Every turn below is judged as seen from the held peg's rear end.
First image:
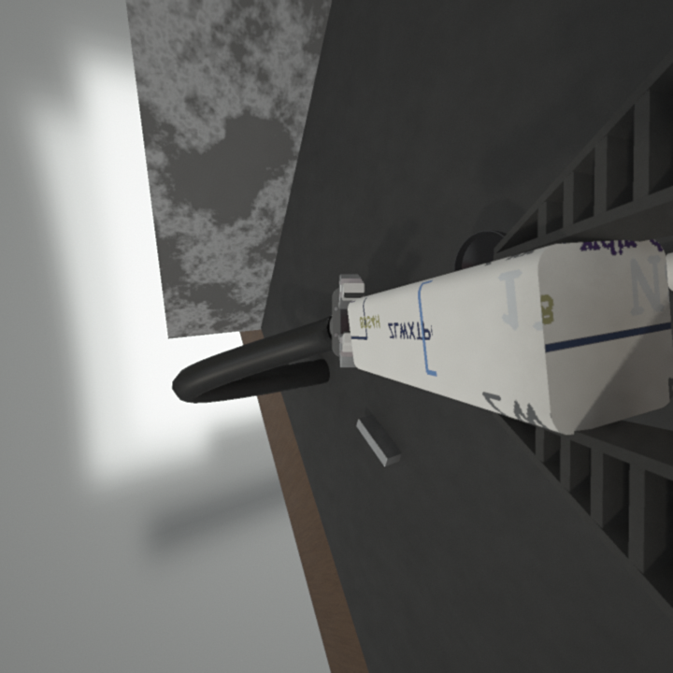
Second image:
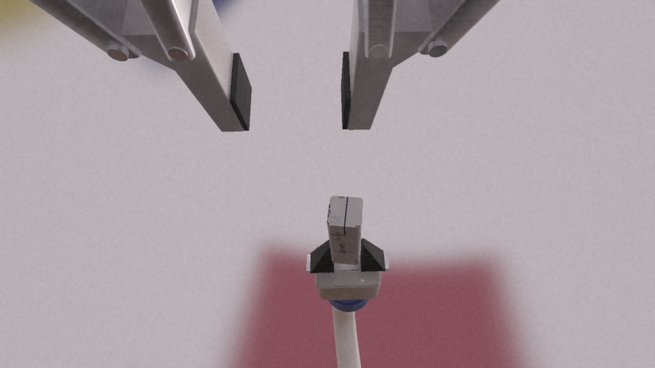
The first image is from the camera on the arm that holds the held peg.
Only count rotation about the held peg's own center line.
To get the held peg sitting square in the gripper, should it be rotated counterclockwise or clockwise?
Clockwise
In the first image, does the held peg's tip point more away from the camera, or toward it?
Away
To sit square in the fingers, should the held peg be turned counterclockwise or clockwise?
Clockwise
